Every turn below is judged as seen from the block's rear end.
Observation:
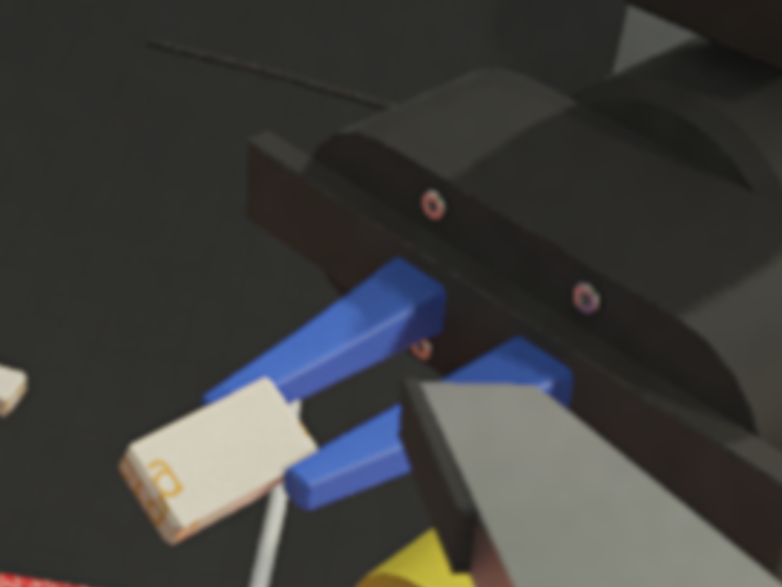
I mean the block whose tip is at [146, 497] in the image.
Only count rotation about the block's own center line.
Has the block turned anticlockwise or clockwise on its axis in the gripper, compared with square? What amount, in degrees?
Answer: 29 degrees anticlockwise
